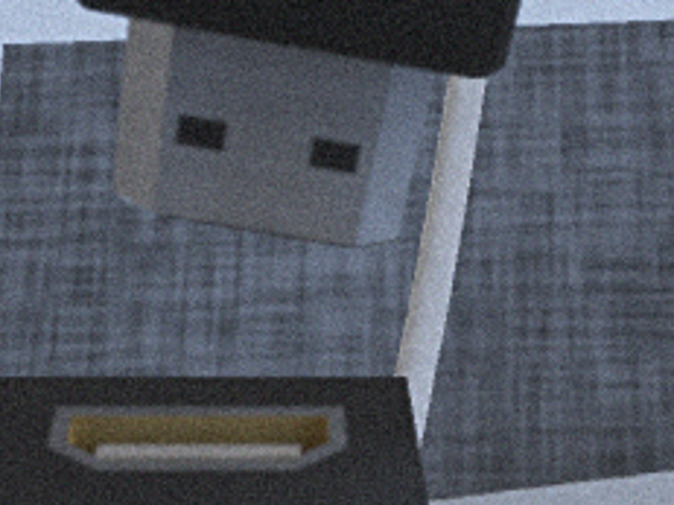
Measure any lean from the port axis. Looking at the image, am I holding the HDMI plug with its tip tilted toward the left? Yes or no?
Yes
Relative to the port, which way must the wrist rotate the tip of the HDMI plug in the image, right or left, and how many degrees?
Right, 9 degrees
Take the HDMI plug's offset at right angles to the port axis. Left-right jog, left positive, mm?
3.2 mm
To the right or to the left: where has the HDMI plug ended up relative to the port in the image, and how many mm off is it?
To the right, 3.2 mm
